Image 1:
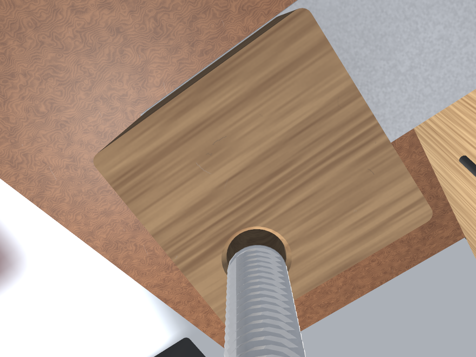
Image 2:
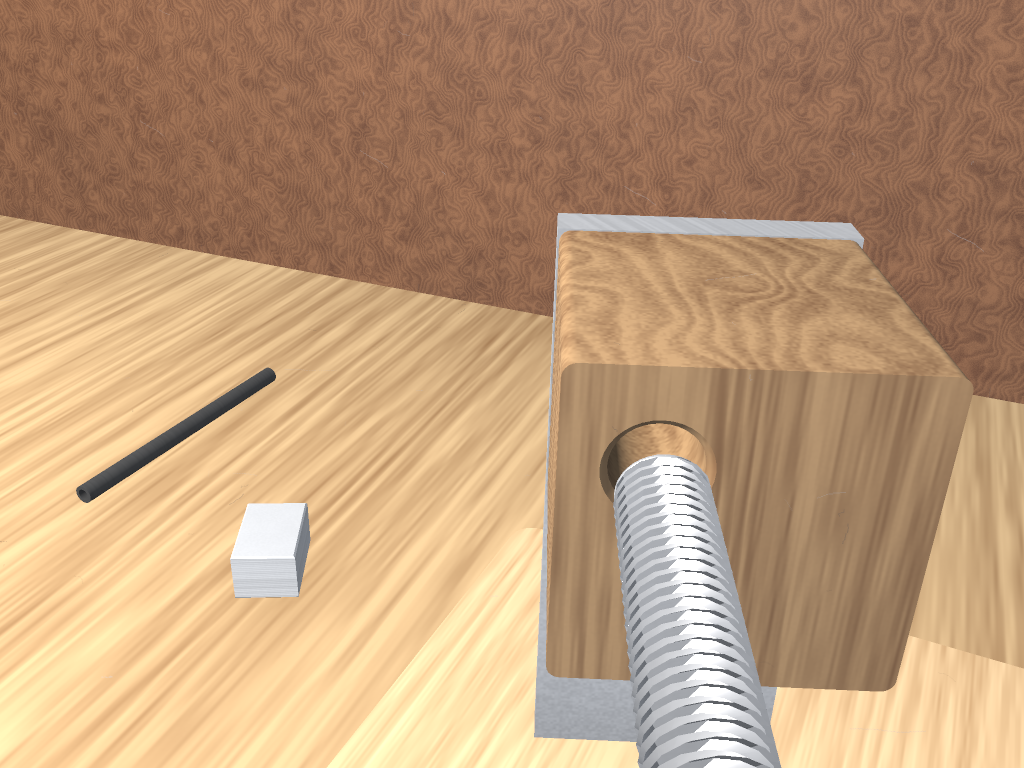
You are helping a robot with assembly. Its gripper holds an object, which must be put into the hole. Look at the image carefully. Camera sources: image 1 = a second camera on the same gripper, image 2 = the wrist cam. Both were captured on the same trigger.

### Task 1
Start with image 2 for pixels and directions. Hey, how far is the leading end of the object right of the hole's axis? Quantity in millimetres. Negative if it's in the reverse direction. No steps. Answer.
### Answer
0.0
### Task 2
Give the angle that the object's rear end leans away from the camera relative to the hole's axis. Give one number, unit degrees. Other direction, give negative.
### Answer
0.9
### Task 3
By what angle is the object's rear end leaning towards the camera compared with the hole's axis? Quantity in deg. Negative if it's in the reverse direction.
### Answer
-0.9
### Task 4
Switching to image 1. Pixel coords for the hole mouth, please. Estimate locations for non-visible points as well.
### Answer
(256, 258)
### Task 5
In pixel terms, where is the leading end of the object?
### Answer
(257, 270)
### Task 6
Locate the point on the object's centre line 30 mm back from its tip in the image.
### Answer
(263, 342)
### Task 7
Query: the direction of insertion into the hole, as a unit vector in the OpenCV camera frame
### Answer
[0.01, -0.31, 0.95]
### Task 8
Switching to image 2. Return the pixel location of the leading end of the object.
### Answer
(661, 493)
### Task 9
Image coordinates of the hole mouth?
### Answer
(657, 471)
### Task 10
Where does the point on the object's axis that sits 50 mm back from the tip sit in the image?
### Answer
(703, 735)
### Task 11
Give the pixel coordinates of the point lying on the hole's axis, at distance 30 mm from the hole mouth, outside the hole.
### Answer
(677, 585)
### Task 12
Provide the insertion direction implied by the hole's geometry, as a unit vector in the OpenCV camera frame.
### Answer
[0.04, -0.46, 0.89]
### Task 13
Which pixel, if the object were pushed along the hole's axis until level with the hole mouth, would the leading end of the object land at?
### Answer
(657, 471)
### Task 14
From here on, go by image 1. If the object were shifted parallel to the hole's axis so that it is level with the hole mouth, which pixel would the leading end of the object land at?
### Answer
(256, 258)
